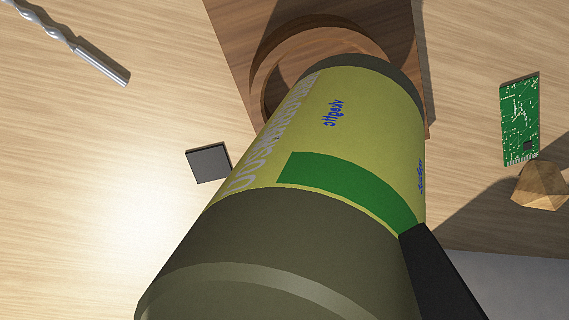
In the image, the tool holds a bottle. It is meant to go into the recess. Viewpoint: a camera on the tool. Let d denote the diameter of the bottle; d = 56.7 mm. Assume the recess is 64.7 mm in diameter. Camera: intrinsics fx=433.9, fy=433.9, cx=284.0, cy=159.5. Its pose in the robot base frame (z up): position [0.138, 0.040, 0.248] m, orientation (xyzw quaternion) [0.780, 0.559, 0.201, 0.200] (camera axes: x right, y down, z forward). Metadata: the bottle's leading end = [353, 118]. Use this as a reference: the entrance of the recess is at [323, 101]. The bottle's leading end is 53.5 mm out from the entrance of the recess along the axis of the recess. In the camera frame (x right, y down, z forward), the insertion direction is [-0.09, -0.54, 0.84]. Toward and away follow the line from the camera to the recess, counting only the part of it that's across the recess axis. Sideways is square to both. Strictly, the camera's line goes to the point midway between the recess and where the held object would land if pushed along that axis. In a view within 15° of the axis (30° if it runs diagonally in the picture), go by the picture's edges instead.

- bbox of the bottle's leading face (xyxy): [292, 56, 419, 172]
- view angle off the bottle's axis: 25.2°
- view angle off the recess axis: 26.8°
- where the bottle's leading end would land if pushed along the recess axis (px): [330, 72]

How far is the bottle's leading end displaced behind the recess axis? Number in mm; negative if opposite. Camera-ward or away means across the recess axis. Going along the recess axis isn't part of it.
-13.8

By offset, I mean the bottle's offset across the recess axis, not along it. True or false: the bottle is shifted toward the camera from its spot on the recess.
True

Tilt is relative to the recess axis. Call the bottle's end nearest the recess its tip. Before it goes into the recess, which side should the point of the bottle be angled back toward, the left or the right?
It should be angled back toward the left.

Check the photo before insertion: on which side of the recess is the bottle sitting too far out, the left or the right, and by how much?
The right, 9.2 mm

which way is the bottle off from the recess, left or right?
right

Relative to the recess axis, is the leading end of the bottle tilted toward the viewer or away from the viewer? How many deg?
10.9° away

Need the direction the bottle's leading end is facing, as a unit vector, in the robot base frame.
[0.14, 0.32, -0.94]

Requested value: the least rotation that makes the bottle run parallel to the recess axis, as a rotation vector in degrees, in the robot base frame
[-19, 8, 0]

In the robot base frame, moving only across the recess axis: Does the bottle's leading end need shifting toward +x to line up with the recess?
yes

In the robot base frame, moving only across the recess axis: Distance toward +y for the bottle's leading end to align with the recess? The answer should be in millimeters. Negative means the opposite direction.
-7.4
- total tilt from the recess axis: 20.6°
